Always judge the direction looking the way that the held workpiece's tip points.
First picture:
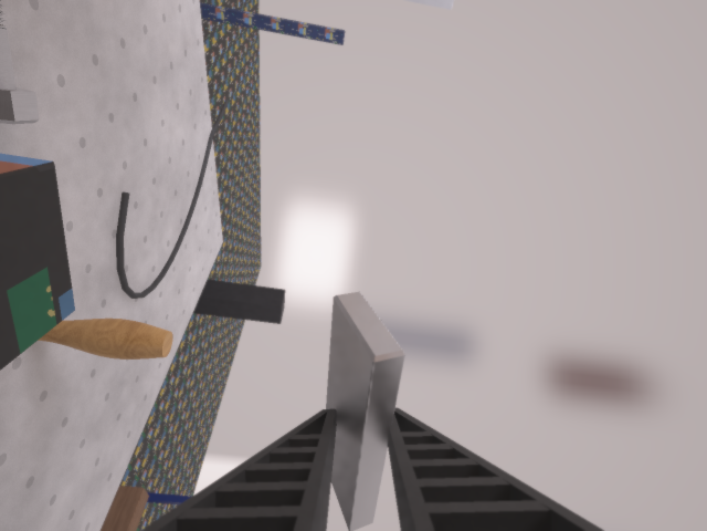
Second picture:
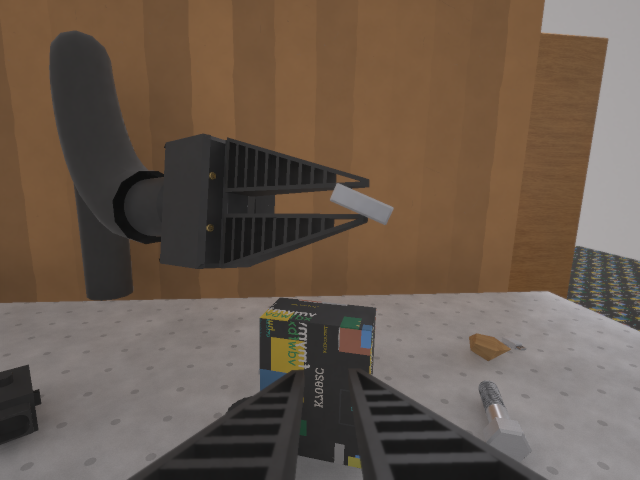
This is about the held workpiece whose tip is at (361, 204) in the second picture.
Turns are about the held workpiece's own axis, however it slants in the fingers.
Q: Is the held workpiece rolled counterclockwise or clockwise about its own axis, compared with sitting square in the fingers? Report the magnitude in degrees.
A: 22° counterclockwise
